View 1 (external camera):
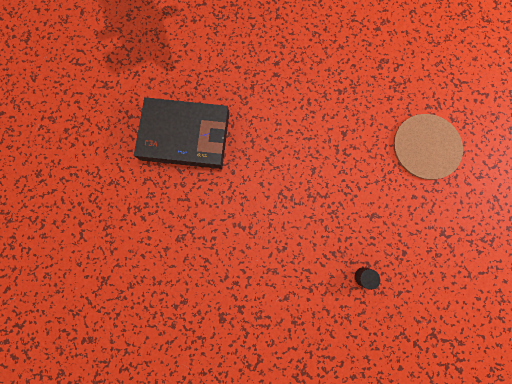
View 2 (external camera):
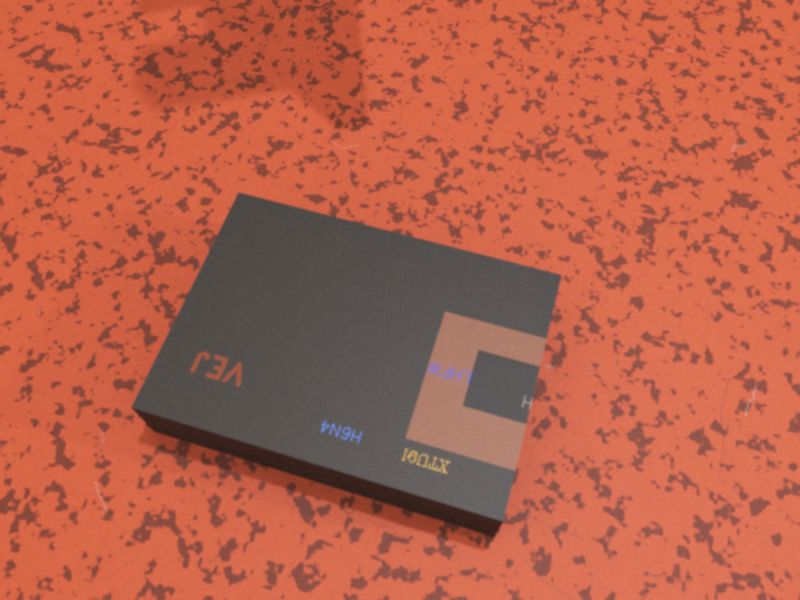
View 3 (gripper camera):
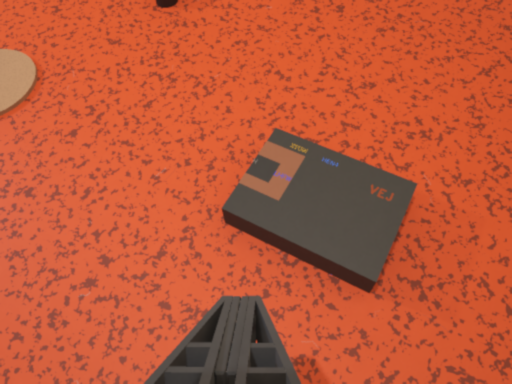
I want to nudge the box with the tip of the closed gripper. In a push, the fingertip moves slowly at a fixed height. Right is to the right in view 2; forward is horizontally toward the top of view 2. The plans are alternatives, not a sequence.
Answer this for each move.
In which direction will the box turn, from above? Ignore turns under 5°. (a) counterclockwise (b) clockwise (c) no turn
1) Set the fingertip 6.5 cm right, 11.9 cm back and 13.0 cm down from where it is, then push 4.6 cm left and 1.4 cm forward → a
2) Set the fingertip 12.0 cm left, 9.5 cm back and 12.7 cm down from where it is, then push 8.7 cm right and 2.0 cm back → c
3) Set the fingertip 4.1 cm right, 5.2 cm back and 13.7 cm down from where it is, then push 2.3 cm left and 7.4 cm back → b
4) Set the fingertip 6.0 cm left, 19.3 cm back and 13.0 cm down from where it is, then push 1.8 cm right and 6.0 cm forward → b
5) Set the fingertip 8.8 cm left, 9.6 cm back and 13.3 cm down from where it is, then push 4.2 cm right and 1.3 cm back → c
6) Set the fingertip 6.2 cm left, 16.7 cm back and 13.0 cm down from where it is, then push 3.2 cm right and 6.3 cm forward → b
